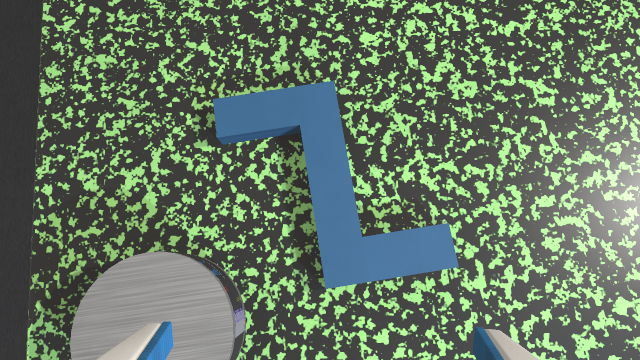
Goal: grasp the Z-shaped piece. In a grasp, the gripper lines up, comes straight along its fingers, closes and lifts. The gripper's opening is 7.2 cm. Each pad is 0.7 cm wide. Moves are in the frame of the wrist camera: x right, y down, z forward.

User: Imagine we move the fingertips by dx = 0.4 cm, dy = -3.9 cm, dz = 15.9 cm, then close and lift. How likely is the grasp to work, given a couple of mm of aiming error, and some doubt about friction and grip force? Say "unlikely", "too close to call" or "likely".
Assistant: likely

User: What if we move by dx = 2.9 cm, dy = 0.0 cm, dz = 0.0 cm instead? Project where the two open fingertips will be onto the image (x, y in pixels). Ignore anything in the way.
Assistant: (292, 333) and (592, 338)

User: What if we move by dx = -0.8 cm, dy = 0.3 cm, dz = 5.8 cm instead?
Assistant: (206, 283) and (394, 286)

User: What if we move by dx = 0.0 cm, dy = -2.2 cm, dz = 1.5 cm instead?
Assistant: (192, 235) and (452, 239)
